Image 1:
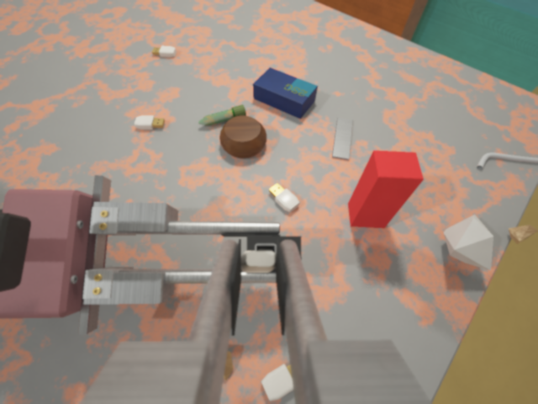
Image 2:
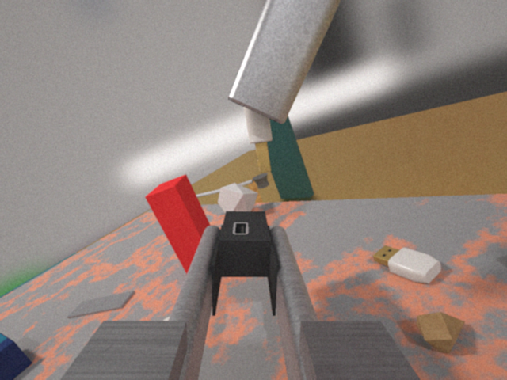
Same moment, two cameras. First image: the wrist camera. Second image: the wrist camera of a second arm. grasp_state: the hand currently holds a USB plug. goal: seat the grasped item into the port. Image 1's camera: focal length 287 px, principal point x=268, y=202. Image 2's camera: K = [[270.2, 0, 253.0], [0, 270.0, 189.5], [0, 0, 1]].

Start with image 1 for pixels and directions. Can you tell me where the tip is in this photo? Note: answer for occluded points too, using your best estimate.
x=254, y=266

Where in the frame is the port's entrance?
x=265, y=249

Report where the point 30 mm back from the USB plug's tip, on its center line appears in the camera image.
x=260, y=259

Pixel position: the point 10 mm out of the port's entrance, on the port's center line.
x=266, y=249

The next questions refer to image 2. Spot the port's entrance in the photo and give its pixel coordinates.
x=240, y=228

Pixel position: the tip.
x=264, y=170

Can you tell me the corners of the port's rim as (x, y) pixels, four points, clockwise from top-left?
x=235, y=223, x=246, y=223, x=246, y=233, x=234, y=233

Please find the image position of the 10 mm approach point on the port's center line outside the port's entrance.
x=240, y=208

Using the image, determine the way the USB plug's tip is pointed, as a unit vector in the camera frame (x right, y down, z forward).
[0.16, 0.97, 0.18]

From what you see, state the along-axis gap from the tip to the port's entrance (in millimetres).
30 mm

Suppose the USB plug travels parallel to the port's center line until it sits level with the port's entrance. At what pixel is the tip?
x=262, y=235

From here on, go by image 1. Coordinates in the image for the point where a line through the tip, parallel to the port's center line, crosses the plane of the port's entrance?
x=253, y=263

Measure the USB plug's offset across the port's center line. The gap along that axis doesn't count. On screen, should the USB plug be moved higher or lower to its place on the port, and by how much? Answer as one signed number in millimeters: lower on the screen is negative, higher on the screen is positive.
+10 mm

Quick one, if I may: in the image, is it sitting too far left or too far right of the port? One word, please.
left

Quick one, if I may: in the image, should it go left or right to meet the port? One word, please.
right

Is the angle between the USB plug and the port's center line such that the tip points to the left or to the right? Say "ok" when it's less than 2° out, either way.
left

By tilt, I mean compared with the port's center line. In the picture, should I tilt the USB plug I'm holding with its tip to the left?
No

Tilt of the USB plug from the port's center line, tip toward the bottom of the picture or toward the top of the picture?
down

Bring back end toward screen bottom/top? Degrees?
Toward screen bottom, 10°
